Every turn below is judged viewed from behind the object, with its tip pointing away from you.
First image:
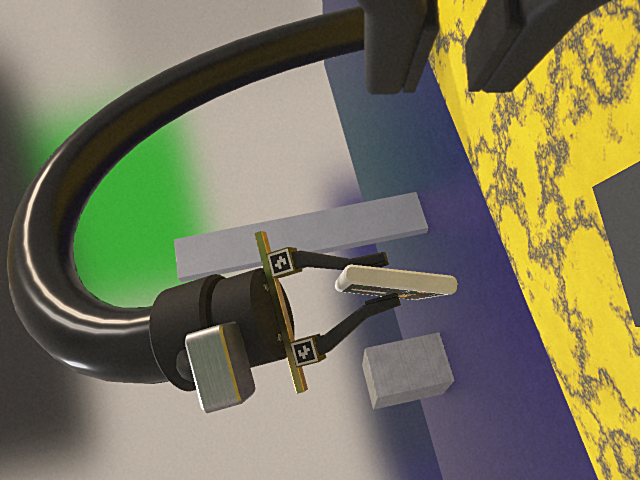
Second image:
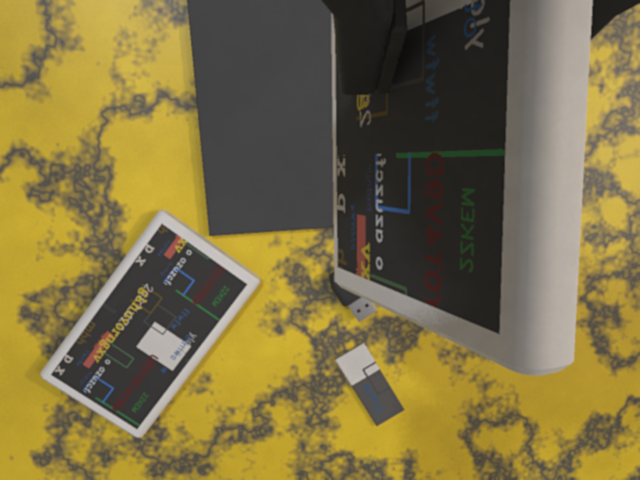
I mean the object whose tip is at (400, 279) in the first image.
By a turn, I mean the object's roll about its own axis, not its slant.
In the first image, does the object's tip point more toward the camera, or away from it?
toward

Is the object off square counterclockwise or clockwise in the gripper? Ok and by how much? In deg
counterclockwise, 22°
